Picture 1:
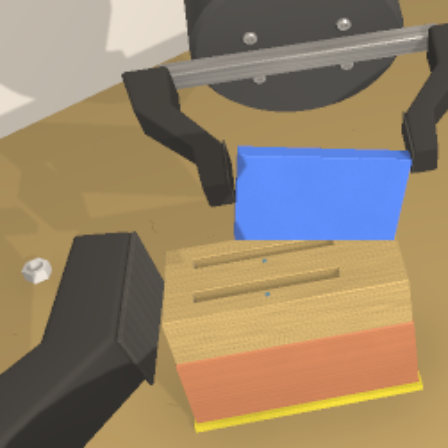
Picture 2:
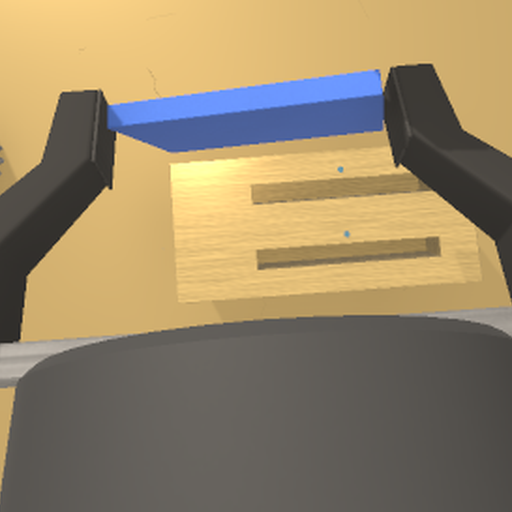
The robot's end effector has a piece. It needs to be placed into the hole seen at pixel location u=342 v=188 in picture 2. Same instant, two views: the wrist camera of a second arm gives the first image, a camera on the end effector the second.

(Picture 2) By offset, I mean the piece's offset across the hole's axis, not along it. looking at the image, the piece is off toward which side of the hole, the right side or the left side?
the left side

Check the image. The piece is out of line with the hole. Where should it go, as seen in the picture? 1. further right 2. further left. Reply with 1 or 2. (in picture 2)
1

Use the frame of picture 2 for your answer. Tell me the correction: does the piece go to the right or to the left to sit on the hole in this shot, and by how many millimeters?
To the right, 24.7 millimeters

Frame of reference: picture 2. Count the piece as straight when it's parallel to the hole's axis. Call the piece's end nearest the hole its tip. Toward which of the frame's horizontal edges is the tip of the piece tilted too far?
Toward the bottom edge

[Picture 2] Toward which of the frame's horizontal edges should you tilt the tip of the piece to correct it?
Toward the top edge

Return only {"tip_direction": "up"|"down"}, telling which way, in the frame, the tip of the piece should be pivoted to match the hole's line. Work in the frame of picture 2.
{"tip_direction": "up"}

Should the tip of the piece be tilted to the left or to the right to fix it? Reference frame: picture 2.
The tip should be tilted to the left.

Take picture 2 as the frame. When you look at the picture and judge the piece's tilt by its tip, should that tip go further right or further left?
The tip should go further left.

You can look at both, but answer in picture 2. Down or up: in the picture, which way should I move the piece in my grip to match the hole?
down
